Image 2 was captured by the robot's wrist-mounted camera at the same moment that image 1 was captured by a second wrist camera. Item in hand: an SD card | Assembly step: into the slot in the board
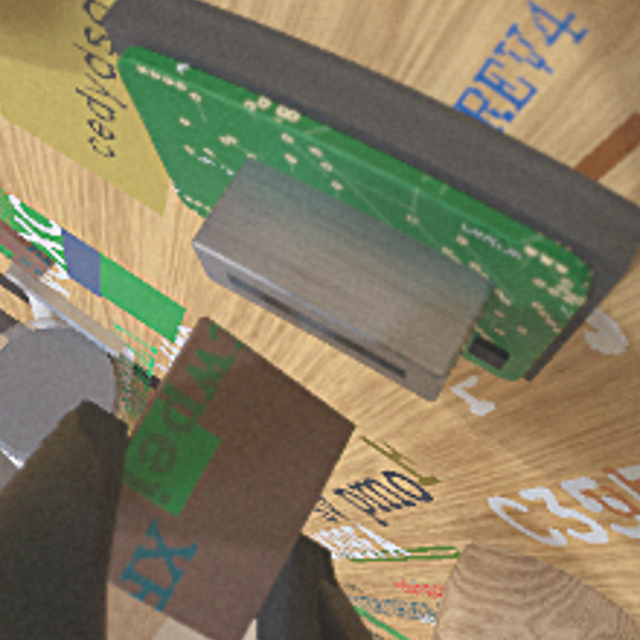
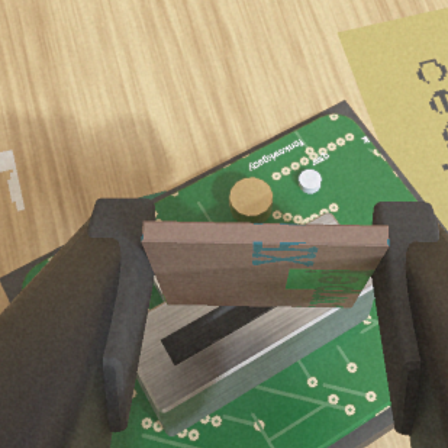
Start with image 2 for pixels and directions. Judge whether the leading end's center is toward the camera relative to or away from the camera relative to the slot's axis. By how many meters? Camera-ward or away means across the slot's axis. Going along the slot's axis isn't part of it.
toward, 0.002 m
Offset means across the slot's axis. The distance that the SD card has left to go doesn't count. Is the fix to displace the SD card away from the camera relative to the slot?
Yes
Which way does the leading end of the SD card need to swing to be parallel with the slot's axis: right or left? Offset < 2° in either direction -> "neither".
neither
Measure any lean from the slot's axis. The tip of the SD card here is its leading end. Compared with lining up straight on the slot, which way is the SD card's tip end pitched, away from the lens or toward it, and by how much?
Away from the lens, 10°
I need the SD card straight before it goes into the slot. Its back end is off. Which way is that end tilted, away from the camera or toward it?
Toward the camera.
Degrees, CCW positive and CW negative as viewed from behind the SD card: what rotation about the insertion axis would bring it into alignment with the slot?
32°
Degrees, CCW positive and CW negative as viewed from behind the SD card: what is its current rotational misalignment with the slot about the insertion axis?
-32°
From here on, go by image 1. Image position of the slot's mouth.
[315, 324]
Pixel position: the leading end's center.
[281, 372]
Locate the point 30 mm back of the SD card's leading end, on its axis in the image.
[158, 591]
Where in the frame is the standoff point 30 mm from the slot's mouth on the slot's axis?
[188, 529]
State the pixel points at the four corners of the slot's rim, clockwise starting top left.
[225, 271], [406, 371], [404, 379], [230, 282]
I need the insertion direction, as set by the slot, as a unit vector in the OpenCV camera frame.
[0.53, -0.85, 0.07]
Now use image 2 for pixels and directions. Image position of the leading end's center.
[259, 298]
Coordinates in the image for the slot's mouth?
[250, 305]
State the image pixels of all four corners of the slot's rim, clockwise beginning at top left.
[160, 339], [320, 248], [336, 271], [174, 366]
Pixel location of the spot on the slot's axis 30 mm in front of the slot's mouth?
[248, 208]
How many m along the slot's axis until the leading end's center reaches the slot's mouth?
0.008 m
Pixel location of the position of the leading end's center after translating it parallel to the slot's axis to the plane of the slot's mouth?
[259, 319]
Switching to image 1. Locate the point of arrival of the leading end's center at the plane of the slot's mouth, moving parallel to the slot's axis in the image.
[313, 318]
